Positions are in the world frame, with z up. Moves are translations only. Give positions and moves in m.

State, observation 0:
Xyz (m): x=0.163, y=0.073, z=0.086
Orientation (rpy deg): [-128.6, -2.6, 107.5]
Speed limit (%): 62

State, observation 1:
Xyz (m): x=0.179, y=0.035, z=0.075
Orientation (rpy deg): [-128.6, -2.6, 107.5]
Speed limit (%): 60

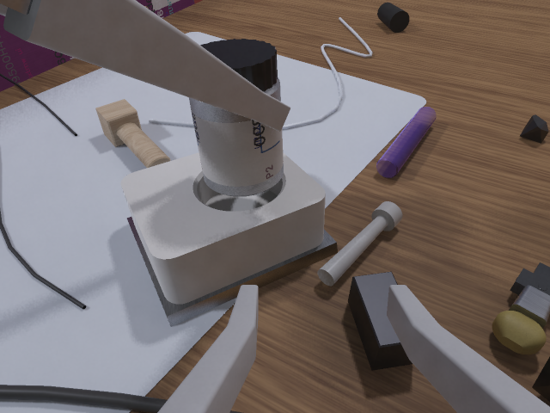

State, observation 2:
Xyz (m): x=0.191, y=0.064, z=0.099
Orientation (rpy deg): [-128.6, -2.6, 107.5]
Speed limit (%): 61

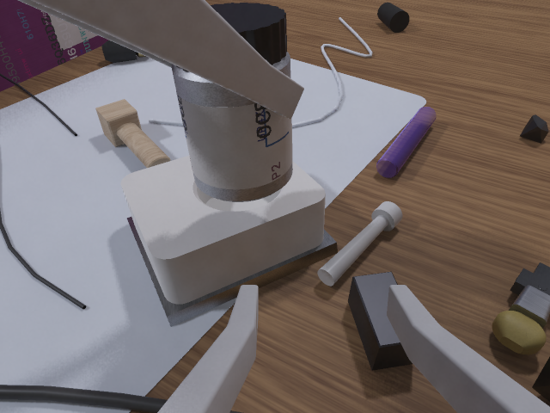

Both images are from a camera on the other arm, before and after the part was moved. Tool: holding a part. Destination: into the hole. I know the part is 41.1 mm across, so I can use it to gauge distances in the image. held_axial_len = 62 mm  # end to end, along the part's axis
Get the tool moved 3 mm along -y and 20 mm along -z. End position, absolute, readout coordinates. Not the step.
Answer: x=0.191, y=0.061, z=0.079
